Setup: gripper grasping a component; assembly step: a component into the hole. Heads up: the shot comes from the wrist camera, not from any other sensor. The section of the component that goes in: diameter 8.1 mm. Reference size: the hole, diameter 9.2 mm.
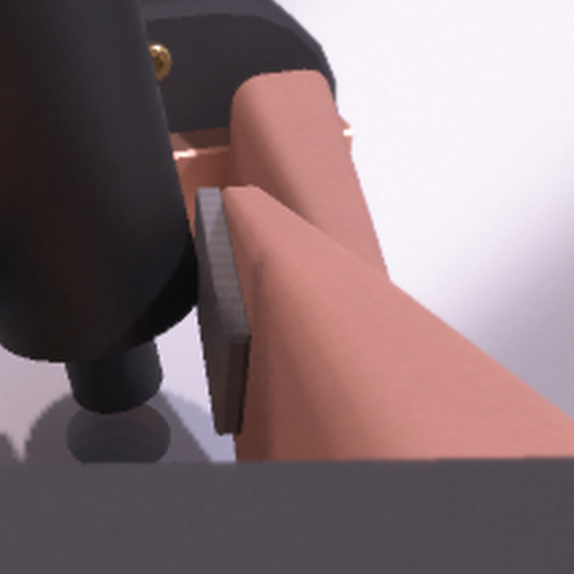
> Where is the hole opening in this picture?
(118, 434)

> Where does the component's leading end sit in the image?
(118, 386)

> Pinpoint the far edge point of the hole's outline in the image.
(118, 398)

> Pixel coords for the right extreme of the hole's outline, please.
(171, 435)

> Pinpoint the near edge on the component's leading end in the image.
(117, 412)

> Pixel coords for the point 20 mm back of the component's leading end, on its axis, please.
(65, 180)

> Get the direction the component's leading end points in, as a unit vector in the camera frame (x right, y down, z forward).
[0.22, 0.90, 0.39]

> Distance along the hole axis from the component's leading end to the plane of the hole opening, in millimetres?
3 mm

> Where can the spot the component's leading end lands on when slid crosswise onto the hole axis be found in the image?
(118, 405)

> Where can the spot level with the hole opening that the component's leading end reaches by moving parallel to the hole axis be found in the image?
(118, 415)

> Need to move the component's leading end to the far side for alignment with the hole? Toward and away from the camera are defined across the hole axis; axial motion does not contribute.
No

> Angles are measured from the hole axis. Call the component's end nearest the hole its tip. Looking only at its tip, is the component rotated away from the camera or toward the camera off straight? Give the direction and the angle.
Toward the camera, 8°

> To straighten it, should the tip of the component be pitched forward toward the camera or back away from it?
The tip should be pitched back away from the camera.

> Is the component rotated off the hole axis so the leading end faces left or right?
Right

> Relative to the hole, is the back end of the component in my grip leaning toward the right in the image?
No
